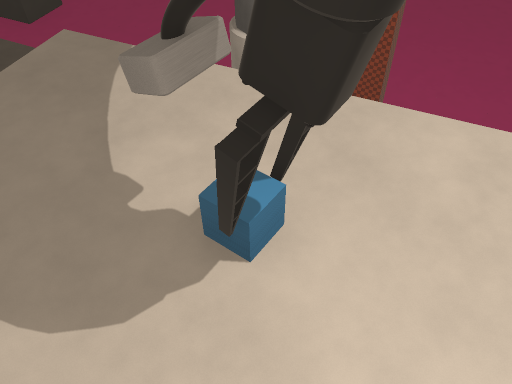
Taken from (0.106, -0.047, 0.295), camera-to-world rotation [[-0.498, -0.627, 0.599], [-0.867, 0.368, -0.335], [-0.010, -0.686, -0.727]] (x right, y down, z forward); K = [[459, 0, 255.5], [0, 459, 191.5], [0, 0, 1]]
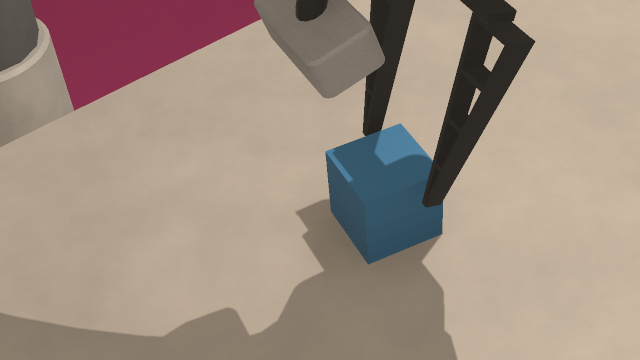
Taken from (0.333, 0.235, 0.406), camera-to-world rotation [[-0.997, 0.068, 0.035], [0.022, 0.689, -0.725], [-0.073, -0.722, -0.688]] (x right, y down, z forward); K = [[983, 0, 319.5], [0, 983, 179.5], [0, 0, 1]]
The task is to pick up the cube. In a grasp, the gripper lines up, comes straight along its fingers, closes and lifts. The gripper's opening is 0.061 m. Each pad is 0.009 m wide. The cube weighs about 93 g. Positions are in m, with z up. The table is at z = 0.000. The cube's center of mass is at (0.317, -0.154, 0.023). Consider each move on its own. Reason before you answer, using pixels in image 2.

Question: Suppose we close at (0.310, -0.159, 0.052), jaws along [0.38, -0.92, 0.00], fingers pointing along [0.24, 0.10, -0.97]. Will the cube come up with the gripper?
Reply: Open fingertips: (371, 115) and (423, 182)
Their height above the table: 0.052 m
Way in: clear.
Between the pads: nothing. They close 0.004 m short of it.
Answer: No

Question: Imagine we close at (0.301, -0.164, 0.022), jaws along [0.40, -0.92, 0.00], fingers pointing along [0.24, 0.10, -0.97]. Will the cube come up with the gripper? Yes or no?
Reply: Open fingertips: (387, 149) and (439, 215)
Their height above the table: 0.022 m
Way in: clear.
The fingers overlap it by 0.026 m from their tips.
Width at the pads: 0.046 m
Once gripped, the pads press on it head-on.
Weight: about 93 g
Center of mass: (384, 193)
The pads can hold that.
Answer: Yes

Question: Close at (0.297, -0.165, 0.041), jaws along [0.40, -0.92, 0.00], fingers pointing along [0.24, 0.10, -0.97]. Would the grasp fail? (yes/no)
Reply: Open fingertips: (393, 123) and (447, 188)
Their height above the table: 0.041 m
Way in: clear.
The fingers overlap it by 0.006 m from their tips.
Width at the pads: 0.046 m
Once gripped, the pads press on it head-on.
Weight: about 93 g
Center of mass: (384, 193)
The pads can hold that.
Answer: no
